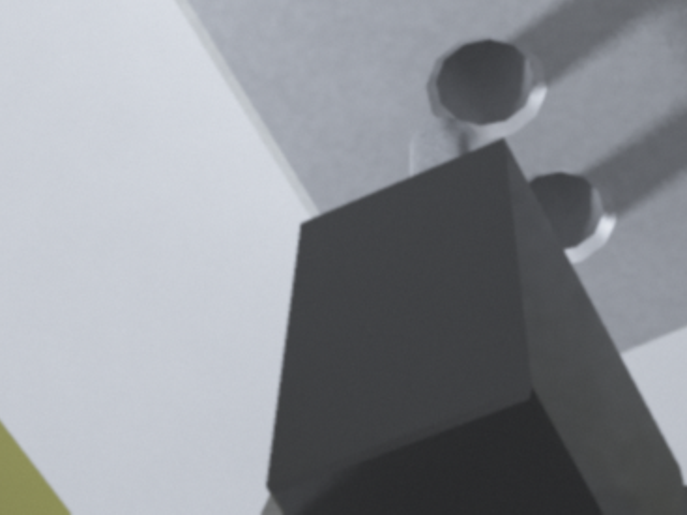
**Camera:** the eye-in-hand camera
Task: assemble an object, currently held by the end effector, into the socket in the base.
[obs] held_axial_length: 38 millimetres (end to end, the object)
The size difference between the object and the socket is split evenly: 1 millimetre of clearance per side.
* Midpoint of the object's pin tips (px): (484, 218)
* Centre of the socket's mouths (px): (522, 154)
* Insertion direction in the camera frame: [0.01, -0.40, 0.92]
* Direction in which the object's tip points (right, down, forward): [0.09, -0.36, 0.93]

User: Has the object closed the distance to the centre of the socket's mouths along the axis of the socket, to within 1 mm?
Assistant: No
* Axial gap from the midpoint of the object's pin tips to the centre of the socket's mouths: 4.4 mm
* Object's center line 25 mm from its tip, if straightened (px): (540, 478)
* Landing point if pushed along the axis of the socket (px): (476, 184)

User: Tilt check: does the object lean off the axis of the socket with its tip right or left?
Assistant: Right

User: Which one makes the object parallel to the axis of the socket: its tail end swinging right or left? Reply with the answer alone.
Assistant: Right

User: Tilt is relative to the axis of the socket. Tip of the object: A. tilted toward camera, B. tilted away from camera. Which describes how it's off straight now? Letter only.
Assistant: B

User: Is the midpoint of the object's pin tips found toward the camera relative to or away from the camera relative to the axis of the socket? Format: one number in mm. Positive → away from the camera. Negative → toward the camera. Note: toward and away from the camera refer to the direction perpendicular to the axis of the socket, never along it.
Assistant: 1.6

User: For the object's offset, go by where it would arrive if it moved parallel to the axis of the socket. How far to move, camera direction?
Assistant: 1.6 mm toward the camera.

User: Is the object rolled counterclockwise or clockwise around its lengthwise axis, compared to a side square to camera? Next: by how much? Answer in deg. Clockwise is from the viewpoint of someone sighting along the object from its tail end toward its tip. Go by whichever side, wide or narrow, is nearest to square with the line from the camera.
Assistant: Counterclockwise, 21°
